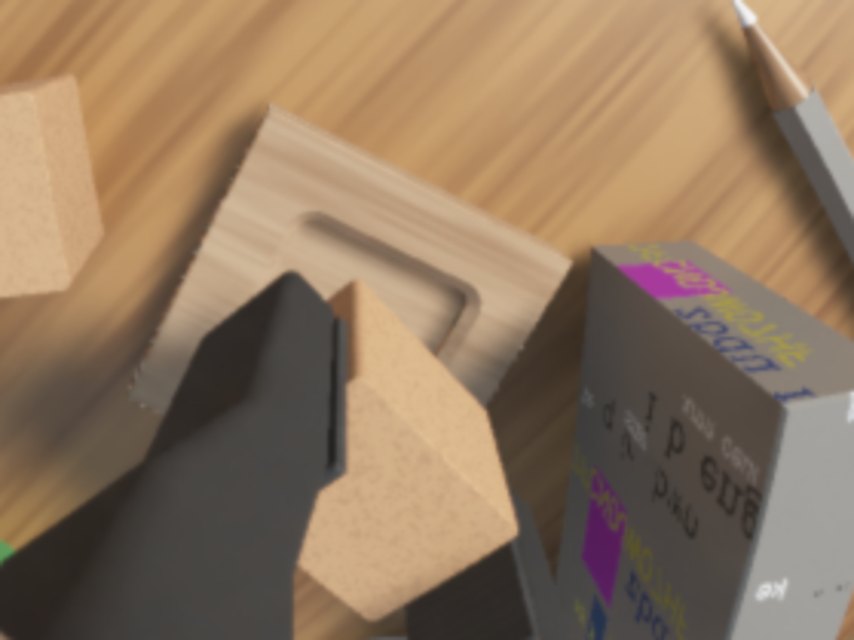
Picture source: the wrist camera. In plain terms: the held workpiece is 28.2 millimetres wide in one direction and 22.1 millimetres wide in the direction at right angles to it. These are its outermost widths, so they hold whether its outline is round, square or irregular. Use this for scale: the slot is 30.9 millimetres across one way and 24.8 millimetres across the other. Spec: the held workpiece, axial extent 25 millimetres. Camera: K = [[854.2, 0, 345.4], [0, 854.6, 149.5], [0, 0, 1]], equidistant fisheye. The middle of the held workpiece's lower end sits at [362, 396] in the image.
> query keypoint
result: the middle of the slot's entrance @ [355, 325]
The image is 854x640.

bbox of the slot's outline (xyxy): [235, 217, 475, 422]
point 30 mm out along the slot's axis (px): [377, 412]
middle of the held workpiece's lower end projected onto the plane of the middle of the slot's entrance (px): [348, 329]
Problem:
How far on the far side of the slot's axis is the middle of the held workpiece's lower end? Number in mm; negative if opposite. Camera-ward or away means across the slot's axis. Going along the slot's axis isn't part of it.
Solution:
+0.4
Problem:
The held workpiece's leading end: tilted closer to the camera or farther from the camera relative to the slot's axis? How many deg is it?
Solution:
closer, 3.3°
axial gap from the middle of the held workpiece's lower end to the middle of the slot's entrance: 23.9 mm
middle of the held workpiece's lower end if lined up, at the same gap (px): [372, 391]
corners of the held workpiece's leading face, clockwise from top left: [231, 372], [357, 274], [489, 415], [367, 499]
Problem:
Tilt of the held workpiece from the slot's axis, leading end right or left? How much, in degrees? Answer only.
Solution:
right, 5.4°
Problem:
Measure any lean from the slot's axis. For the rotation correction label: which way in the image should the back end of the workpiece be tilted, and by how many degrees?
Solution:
Right, 5.4°
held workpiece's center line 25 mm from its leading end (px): [366, 511]
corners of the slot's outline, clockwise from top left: [305, 217], [475, 299], [402, 422], [235, 350]
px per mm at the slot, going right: 6.2
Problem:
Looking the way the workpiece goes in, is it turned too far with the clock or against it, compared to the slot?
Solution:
With it
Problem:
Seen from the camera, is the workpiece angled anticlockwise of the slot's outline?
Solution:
No
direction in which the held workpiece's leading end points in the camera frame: [0.00, -0.25, 0.97]
